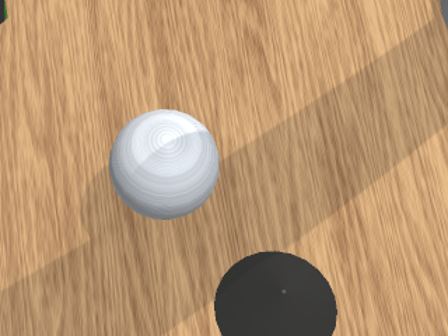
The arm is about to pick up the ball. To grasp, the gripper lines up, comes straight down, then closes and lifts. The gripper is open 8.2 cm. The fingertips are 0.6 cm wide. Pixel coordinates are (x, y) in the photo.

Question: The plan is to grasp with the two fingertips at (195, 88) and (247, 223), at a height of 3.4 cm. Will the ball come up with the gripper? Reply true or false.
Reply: false
